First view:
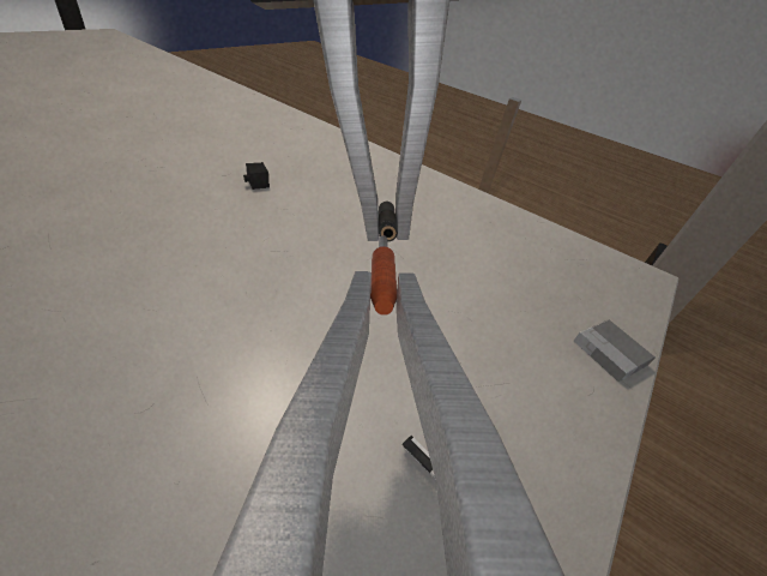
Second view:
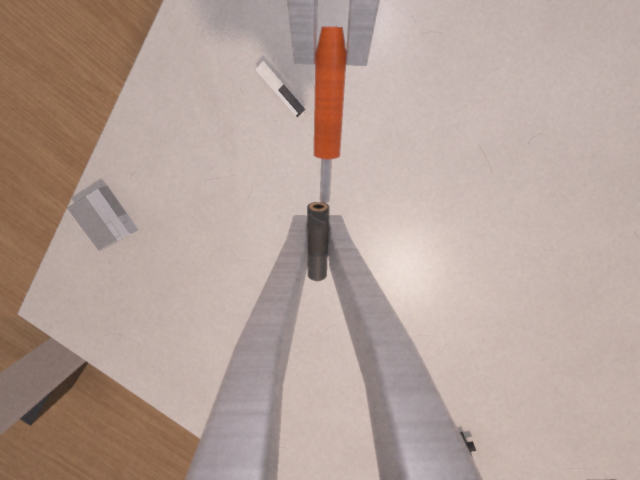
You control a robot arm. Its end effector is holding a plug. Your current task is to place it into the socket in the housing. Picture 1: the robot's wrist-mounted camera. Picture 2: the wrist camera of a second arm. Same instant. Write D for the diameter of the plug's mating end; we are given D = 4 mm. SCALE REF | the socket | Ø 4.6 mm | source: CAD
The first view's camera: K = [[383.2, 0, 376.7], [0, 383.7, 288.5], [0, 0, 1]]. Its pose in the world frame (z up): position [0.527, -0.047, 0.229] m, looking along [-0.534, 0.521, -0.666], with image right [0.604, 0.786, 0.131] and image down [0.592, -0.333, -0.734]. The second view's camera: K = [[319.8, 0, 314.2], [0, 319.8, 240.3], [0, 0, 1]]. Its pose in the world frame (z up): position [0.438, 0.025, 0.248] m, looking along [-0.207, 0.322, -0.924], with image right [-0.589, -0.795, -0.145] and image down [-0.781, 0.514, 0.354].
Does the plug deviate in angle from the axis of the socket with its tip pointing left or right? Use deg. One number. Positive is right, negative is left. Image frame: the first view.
0.7
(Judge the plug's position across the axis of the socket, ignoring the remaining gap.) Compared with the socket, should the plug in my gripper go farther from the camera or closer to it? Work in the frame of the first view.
It should go closer to the camera.
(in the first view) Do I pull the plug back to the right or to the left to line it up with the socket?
right
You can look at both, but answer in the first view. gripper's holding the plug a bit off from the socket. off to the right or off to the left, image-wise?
to the left
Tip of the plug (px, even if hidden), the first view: (383, 239)
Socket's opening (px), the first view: (388, 233)
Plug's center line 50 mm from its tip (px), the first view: (383, 298)
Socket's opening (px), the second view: (318, 206)
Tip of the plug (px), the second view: (324, 201)
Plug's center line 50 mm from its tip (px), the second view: (331, 49)
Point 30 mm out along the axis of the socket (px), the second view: (319, 123)
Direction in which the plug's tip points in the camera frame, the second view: [-0.02, 0.85, 0.53]
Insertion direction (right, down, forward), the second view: [-0.01, 0.84, 0.54]
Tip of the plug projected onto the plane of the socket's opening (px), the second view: (324, 203)
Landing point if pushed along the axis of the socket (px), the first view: (383, 238)
